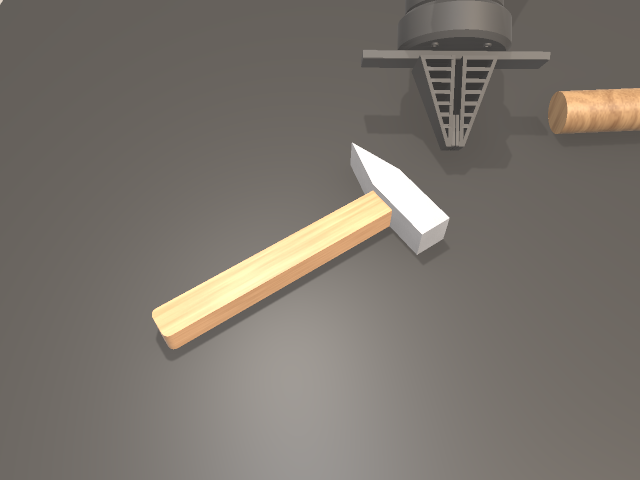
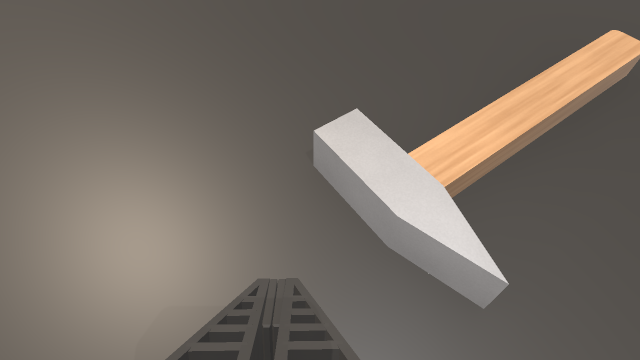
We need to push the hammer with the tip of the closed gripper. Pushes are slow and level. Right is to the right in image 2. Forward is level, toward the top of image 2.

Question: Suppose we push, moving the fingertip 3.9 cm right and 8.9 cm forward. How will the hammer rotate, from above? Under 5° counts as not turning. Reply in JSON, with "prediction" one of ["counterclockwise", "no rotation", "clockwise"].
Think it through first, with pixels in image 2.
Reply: The push goes from (278, 303) to (378, 105).
In image 2, it goes mostly up.
The center of mass is at (407, 181). Projected to the push's height, it's at (409, 174).
The push's line passes left of the center of mass.
Pushing up, left of the center of mass, turns it clockwise.
Answer: {"prediction": "clockwise"}
